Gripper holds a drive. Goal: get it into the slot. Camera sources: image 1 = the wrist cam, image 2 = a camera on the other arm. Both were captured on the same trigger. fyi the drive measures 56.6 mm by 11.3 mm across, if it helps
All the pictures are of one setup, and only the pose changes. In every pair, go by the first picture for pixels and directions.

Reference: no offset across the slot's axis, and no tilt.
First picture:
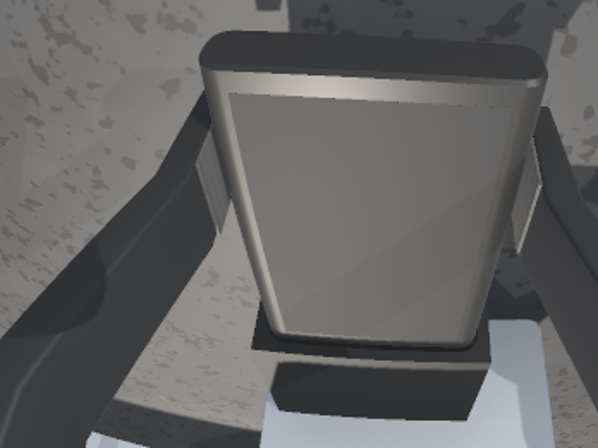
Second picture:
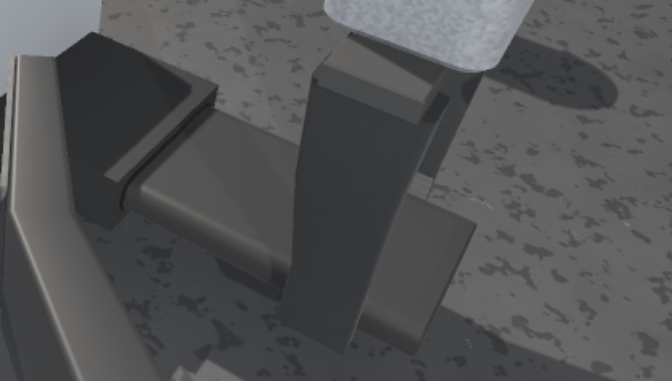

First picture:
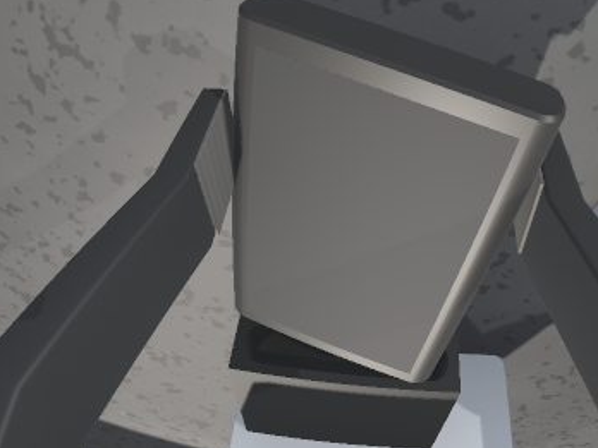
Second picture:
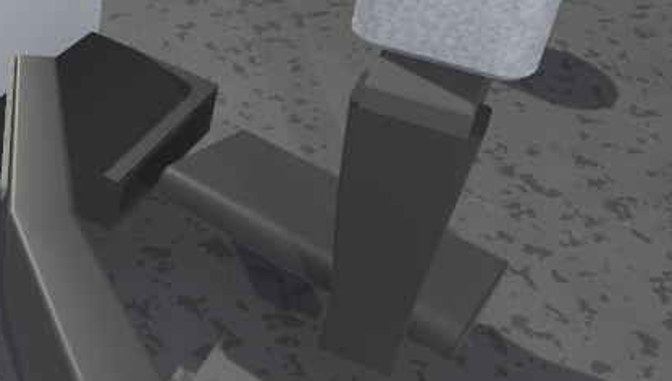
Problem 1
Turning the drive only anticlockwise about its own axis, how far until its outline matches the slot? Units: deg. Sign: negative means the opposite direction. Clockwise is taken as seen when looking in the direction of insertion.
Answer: 15

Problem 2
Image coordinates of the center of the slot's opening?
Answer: (346, 353)

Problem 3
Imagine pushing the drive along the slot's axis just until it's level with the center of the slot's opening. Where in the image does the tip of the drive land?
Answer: (331, 352)

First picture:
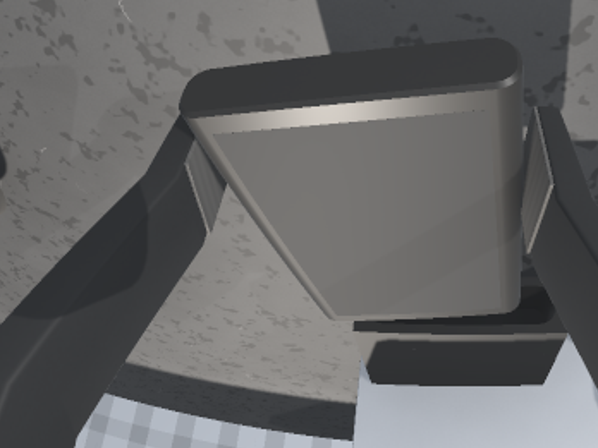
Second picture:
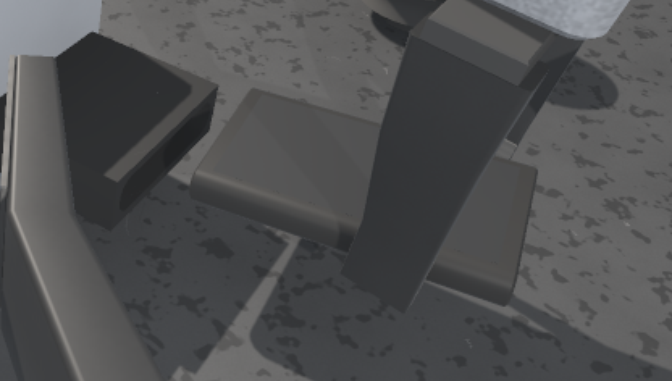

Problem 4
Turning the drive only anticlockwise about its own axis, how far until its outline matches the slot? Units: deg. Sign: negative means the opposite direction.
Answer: -2

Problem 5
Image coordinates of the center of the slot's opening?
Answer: (461, 305)

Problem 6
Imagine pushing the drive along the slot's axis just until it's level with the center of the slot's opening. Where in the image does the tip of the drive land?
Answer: (421, 319)

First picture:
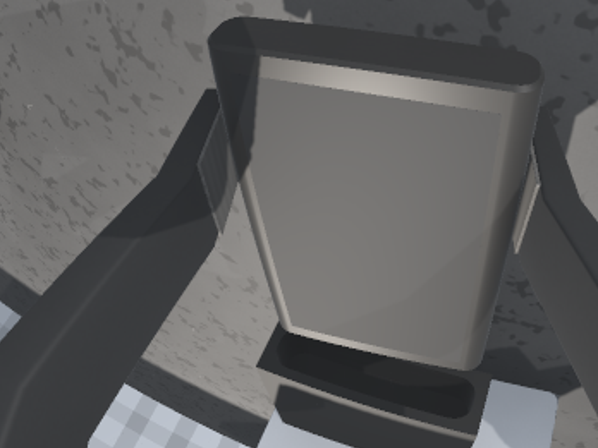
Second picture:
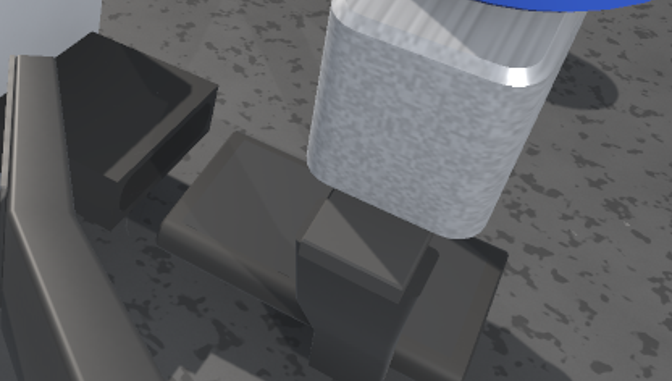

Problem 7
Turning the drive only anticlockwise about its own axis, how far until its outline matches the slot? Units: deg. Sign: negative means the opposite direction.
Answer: -4

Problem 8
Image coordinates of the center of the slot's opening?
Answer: (373, 374)

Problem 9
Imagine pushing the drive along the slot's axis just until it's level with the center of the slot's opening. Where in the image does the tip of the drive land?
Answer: (379, 354)

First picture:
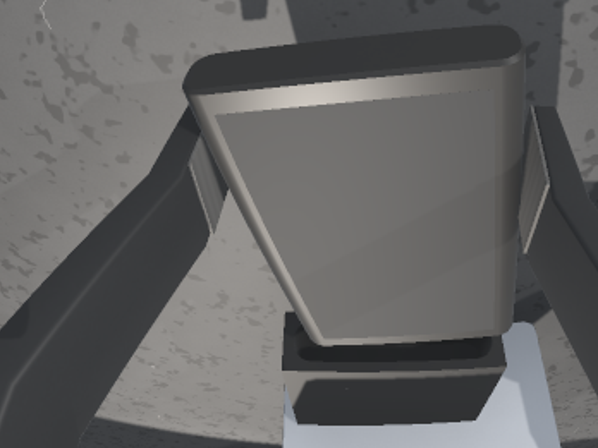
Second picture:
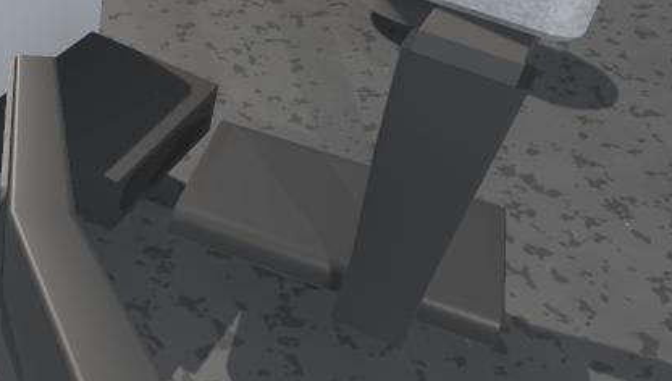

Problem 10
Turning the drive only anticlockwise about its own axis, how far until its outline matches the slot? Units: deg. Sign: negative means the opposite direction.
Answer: 3

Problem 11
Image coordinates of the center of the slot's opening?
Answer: (394, 341)

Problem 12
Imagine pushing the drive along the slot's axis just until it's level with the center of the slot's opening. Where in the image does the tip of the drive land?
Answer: (406, 344)
